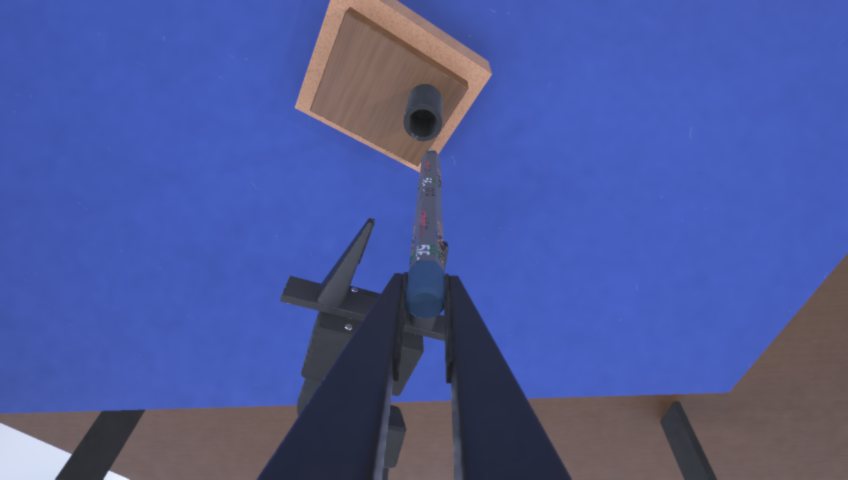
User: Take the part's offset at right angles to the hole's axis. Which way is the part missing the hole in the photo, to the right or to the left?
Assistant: It's missing it to the right.
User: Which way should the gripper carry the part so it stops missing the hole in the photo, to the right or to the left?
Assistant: It should carry it to the left.
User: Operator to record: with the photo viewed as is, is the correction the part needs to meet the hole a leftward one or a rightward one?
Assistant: Leftward
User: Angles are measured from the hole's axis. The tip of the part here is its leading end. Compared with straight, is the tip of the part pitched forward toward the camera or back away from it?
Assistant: The tip is pitched back away from the camera.
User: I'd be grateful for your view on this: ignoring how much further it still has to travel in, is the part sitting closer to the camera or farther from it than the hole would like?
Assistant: farther
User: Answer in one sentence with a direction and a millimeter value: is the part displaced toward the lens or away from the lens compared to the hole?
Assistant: It is displaced 9.7 mm away from the lens.
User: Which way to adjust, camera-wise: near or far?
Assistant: Near.
